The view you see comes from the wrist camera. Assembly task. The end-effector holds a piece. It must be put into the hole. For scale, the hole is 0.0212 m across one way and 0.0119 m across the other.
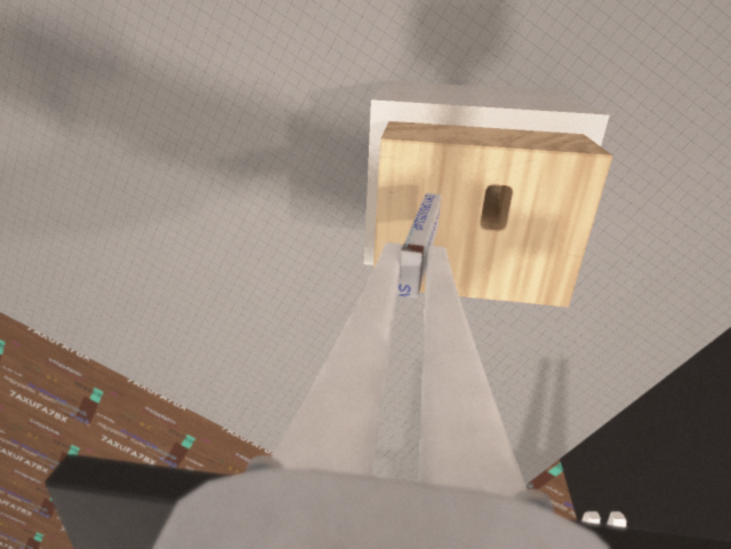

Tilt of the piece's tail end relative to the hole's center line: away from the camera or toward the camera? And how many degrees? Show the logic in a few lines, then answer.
Tip at (431, 211)
50 mm back along its center line: (413, 261)
If it were straight, that would be at (431, 264)
The difference has a component of 5.0 px toward the camera
At about 2.73 px/mm, that's 5.0 / 2.73 = 1.8 mm
Its tail end leans asin(1.8 / 50) = 2° that way, so its tip points away from the camera
Answer: Toward, 2°

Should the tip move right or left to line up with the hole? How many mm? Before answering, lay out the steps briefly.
Tip at (431, 211), hole at (496, 208)
Gap along the axis ≈ 15.7 mm
Pushed straight in, it lands at (432, 199)
Its miss has a component of 61.9 px left
Scale that way ≈ 2.28 px/mm
Offset = 61.9 / 2.28 = 27.1 mm
Answer: Right, 27.1 mm

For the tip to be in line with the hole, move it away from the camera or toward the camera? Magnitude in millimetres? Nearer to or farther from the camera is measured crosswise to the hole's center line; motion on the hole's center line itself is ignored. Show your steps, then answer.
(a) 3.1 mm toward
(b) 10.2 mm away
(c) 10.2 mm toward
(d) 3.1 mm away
Tip at (431, 211), hole at (496, 208)
Gap along the axis ≈ 15.7 mm
Pushed straight in, it lands at (432, 199)
Its miss has a component of 21.4 px toward the camera
Scale that way ≈ 2.1 px/mm
Offset = 21.4 / 2.1 = 10.2 mm
Answer: b
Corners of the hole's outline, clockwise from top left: (486, 184), (514, 186), (505, 231), (479, 229)
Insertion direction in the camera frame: [0.13, -0.47, 0.88]
